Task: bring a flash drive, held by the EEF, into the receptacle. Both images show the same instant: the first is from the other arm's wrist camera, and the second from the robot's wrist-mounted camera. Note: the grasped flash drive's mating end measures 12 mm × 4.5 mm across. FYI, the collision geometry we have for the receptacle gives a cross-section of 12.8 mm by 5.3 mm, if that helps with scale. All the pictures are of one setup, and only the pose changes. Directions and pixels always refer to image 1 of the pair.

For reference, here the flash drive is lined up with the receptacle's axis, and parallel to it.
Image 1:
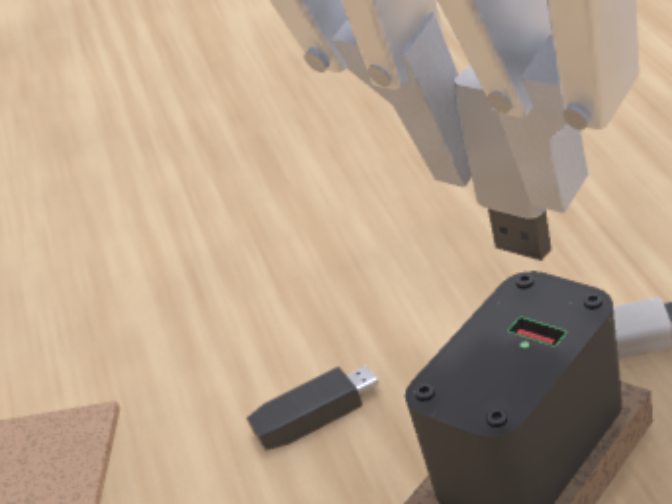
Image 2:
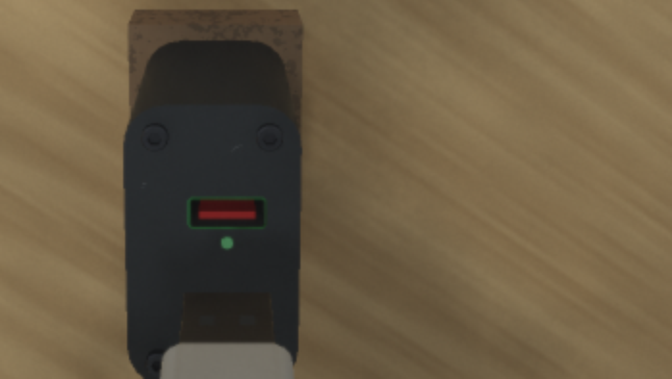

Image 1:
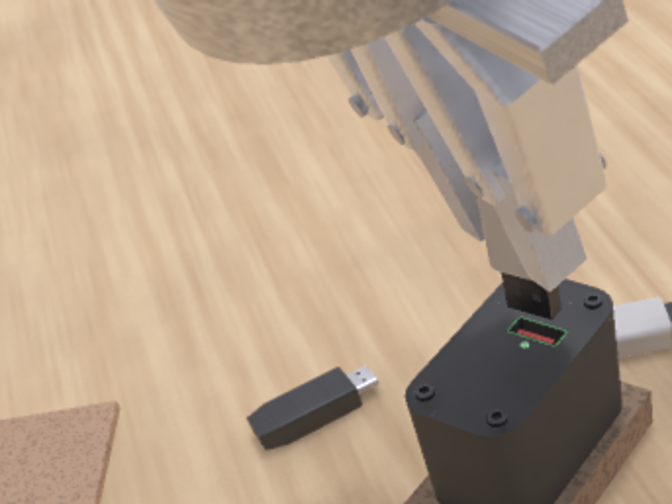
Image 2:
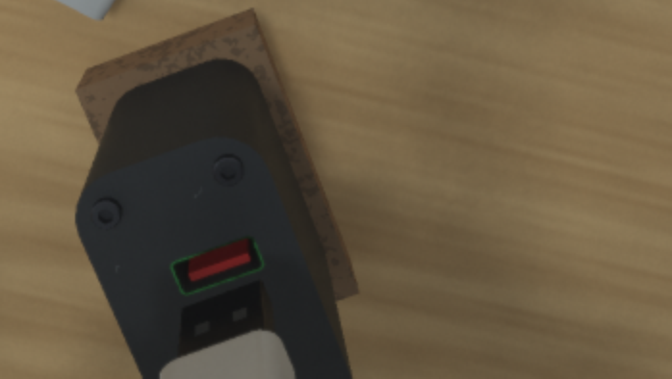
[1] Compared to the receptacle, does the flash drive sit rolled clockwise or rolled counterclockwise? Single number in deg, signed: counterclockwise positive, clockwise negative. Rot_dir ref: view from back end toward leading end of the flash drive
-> +1
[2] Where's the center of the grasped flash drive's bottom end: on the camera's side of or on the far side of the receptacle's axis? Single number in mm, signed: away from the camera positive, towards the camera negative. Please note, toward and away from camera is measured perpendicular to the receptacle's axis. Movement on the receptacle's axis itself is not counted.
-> -1.6
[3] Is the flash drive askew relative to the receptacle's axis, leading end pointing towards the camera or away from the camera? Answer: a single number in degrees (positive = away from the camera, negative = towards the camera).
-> 0
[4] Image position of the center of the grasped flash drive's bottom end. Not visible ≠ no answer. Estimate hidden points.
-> (534, 308)
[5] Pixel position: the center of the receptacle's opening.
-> (537, 331)

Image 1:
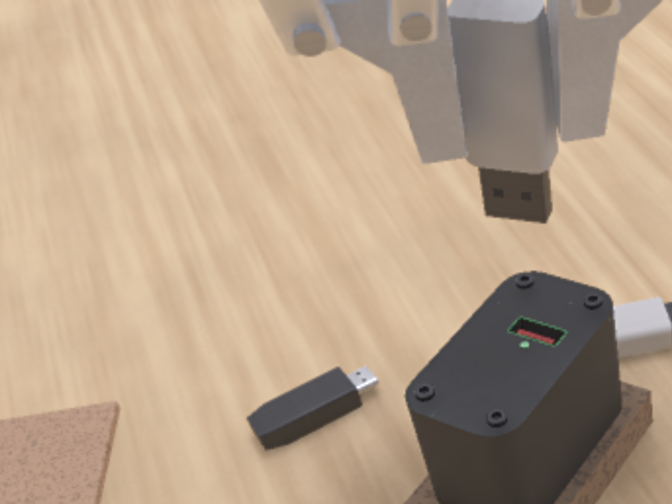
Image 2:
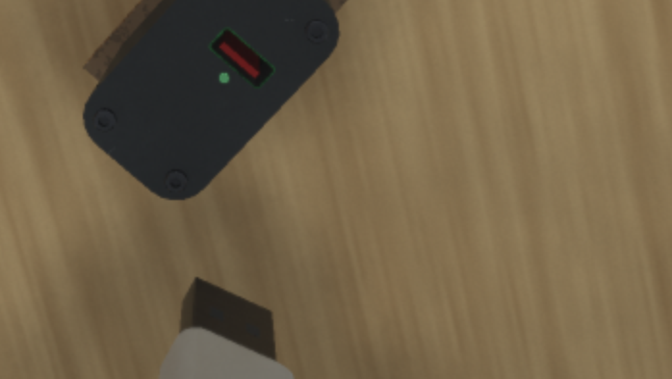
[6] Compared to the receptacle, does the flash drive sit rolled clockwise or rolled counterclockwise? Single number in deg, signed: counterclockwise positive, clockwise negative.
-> +15
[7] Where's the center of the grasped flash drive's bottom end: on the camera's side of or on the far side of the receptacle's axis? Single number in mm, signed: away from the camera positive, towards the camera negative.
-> -20.5
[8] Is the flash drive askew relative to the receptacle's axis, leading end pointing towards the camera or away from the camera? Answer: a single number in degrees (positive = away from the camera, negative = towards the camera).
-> +1
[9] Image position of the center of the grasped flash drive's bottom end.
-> (519, 213)
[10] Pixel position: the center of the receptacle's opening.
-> (537, 331)

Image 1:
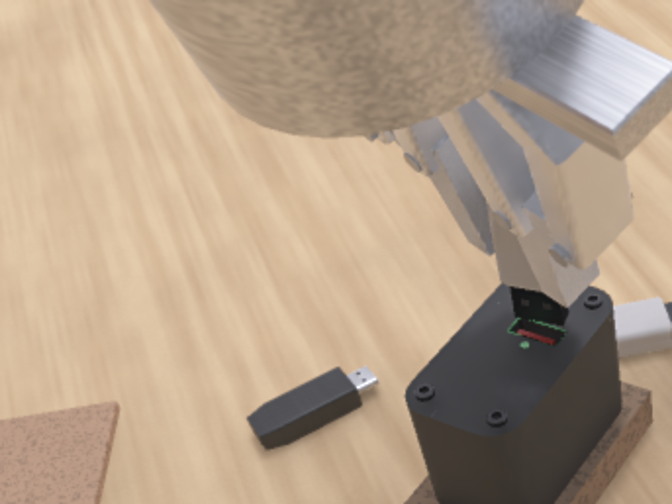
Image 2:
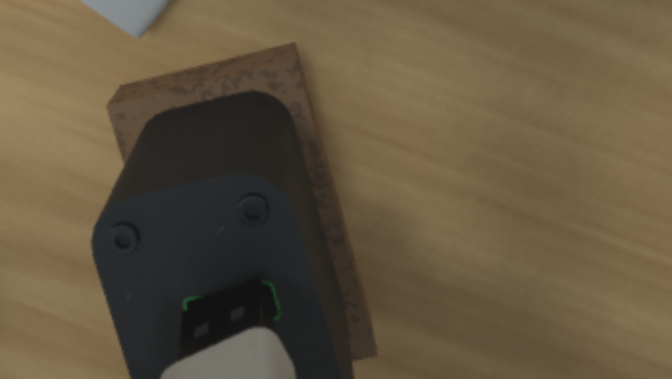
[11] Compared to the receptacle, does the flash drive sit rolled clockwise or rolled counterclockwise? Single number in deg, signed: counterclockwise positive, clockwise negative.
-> +11
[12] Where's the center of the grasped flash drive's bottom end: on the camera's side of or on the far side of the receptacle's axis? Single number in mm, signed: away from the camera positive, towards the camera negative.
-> +1.8
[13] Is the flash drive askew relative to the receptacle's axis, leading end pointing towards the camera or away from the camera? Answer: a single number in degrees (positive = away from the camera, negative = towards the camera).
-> +5
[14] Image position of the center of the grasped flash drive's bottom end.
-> (541, 315)
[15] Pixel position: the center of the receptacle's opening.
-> (537, 331)

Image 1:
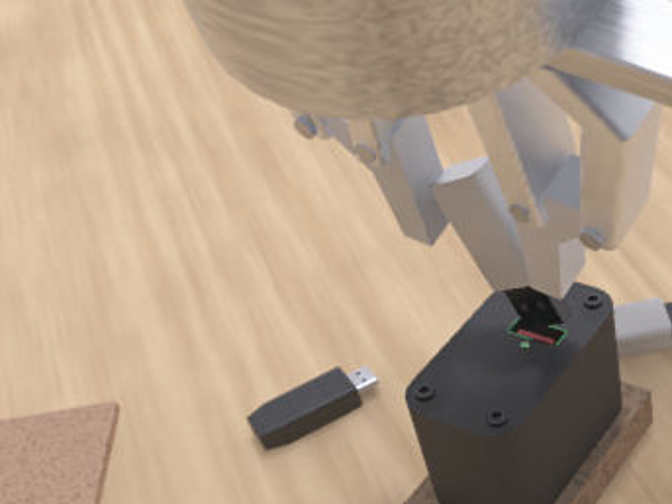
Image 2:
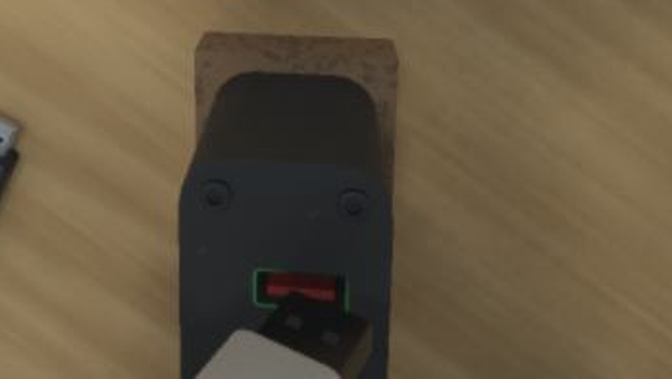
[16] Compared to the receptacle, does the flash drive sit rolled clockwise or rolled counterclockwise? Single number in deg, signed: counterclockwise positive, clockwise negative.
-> 0
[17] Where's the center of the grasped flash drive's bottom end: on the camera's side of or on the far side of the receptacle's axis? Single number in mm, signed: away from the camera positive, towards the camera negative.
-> -2.7
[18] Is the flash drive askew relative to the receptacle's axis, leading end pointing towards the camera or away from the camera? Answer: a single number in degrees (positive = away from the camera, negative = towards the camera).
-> -15
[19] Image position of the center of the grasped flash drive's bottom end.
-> (549, 320)
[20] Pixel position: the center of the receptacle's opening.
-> (537, 331)

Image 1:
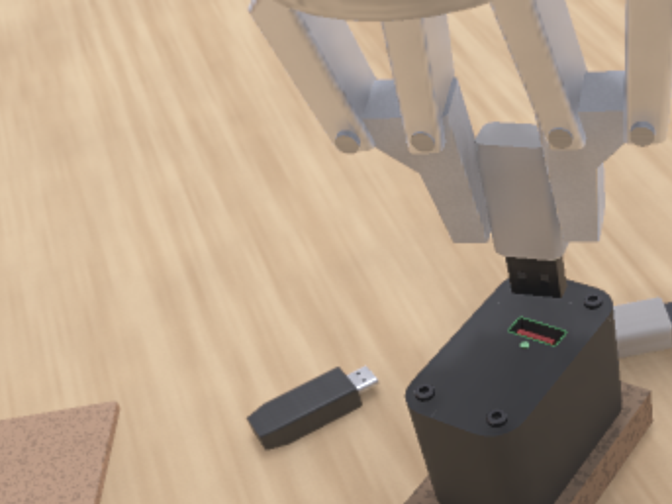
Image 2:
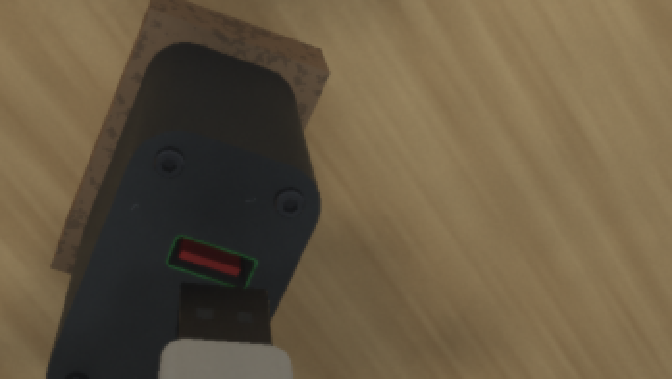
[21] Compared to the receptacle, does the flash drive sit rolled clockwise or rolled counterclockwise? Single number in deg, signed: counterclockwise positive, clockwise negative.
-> +14
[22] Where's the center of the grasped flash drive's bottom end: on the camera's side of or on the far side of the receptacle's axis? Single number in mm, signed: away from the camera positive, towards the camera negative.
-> +1.8
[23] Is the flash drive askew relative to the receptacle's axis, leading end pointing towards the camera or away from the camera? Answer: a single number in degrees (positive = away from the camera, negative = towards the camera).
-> 0
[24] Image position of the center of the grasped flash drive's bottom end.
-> (539, 290)
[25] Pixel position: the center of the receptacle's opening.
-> (537, 331)
